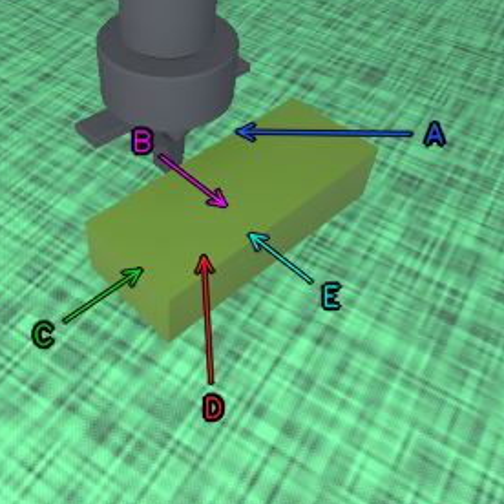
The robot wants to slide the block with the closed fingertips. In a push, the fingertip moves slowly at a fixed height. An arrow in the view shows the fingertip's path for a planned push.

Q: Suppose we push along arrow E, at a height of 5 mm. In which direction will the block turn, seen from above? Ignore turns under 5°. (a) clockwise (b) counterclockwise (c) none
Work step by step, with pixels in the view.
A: The push goes from [310, 281] to [250, 234].
In the view, it goes mostly left.
The center of mass is at [238, 206]. Projected to the push's height, it's at [235, 223].
The push's line passes through the center of mass.
Pushing left, through the center of mass, slides it with almost no turn.
Answer: c
